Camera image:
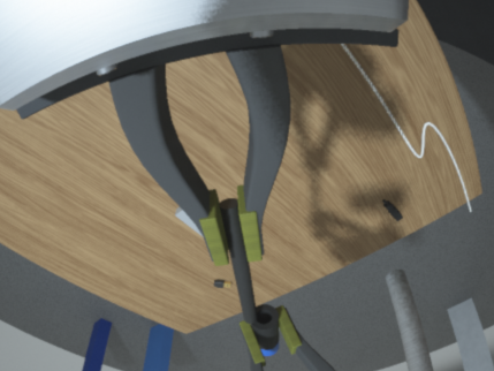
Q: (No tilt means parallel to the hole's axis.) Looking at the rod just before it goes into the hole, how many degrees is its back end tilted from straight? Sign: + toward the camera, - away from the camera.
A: -7.2°
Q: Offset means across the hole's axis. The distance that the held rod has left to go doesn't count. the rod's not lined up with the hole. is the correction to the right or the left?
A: to the right
